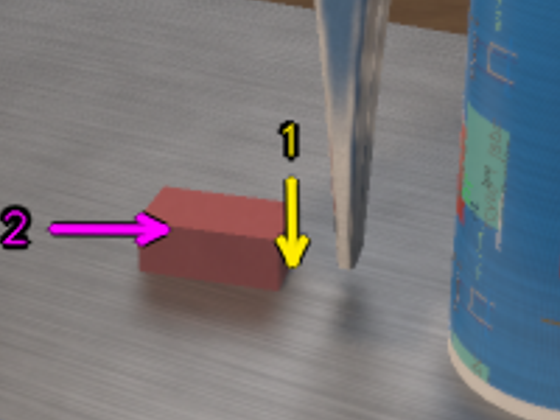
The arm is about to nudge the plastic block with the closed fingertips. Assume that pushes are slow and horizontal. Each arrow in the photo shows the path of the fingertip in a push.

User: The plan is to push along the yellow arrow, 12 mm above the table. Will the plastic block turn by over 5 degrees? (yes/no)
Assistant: yes

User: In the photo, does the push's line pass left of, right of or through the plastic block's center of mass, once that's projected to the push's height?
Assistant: Right of it

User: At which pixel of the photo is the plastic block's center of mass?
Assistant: [219, 237]

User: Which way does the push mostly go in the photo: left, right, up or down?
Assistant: down

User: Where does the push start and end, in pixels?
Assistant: From [291, 181] to [292, 262]
